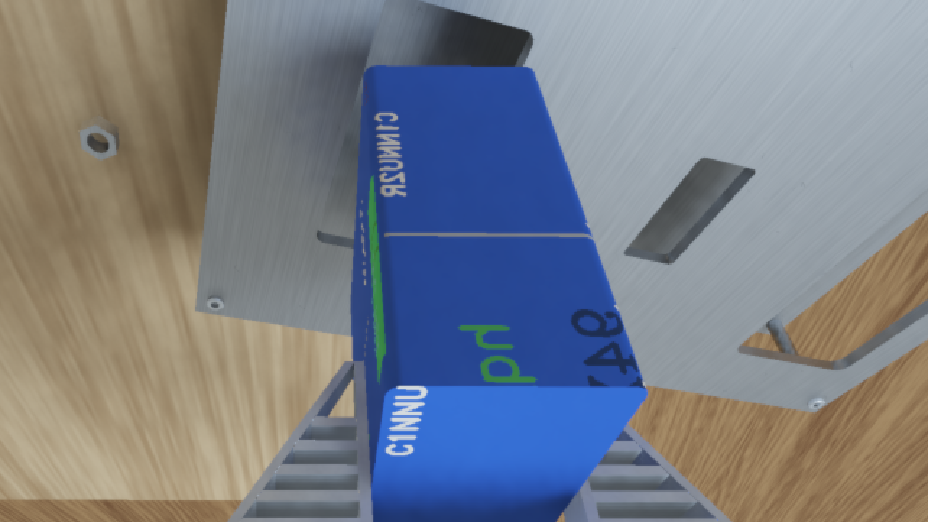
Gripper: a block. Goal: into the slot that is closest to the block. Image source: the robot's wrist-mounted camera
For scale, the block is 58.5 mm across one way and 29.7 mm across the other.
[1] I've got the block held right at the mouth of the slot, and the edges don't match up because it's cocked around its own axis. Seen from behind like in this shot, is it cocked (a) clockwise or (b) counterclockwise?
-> b
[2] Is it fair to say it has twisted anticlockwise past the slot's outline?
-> Yes
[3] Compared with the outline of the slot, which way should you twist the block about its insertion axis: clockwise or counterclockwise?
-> Twist it clockwise.
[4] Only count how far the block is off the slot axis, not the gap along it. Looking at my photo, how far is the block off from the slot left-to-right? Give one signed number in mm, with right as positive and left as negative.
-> +2 mm
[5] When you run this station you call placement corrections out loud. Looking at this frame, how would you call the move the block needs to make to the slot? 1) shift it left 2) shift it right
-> 1
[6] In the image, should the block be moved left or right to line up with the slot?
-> Left
